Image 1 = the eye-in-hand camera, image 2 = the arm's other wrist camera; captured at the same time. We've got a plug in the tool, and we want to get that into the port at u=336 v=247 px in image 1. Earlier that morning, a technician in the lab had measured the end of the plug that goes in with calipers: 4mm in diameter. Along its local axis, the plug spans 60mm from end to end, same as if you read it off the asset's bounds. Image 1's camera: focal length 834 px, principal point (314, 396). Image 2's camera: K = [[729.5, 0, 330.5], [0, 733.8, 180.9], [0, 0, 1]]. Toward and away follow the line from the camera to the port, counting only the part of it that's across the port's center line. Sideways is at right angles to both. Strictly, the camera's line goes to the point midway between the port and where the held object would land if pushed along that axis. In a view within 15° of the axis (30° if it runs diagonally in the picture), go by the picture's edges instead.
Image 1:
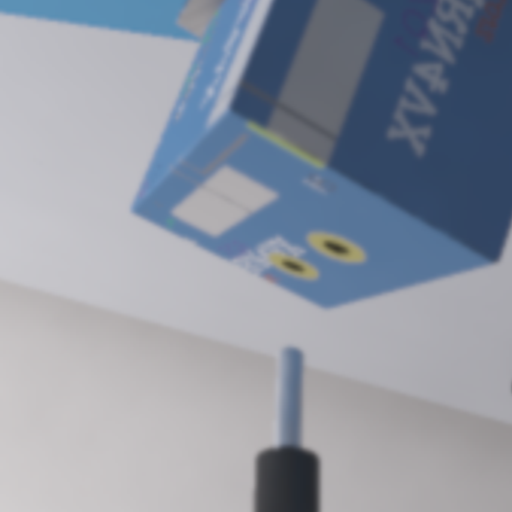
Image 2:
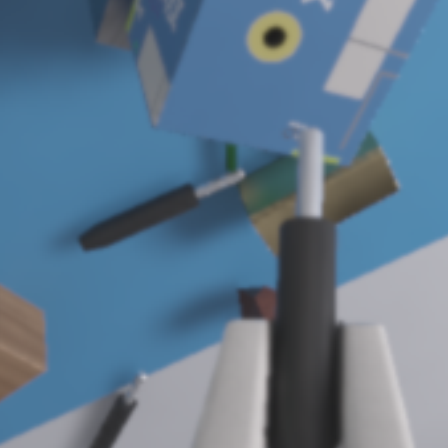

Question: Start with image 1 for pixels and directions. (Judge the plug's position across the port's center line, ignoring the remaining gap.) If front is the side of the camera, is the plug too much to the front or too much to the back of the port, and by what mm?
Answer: Too much to the front, 7.1 mm.

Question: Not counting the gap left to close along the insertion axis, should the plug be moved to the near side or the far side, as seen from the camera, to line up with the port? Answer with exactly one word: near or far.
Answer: far

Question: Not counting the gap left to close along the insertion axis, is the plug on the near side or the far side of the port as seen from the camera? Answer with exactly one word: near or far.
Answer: near

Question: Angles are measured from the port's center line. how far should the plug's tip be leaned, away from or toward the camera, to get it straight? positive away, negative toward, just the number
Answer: -22.3°

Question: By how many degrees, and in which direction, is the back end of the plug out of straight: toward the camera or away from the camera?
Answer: 22.3°, toward the camera

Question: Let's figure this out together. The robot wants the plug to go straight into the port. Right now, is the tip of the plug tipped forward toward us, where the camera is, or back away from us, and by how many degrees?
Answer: Back away from us, 22.3 degrees.

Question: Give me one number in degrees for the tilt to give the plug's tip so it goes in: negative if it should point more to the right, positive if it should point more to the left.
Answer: -15.9°

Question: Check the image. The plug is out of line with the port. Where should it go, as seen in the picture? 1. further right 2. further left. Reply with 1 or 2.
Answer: 1
